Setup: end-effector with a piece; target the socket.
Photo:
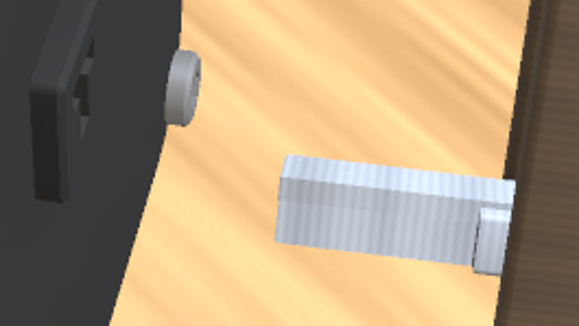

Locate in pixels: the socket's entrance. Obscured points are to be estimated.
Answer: (84, 96)
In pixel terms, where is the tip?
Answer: (279, 201)
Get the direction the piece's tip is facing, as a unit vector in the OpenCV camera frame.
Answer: [-0.99, -0.12, 0.04]
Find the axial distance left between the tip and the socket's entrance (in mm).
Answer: 11.8 mm
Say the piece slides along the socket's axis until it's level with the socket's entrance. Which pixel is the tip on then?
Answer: (99, 174)
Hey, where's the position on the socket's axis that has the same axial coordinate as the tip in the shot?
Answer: (276, 125)
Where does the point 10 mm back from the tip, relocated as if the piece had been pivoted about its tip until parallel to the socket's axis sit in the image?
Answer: (433, 225)
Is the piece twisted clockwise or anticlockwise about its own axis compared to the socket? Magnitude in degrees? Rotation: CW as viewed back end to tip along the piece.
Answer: Clockwise, 26°
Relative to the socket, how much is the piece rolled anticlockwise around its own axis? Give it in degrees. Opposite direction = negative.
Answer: -26
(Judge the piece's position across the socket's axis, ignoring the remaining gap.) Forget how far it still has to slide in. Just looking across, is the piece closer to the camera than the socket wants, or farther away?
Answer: farther away
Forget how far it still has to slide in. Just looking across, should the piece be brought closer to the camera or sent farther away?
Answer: closer
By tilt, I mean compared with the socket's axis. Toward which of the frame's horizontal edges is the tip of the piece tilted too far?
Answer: Toward the bottom edge
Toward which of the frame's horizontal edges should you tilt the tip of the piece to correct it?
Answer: Toward the top edge
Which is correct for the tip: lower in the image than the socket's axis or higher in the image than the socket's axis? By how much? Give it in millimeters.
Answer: Lower, 4.6 mm
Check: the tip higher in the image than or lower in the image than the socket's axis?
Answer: Lower
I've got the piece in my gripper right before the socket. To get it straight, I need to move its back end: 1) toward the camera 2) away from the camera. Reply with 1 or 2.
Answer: 1
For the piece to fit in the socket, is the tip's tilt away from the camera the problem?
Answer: No
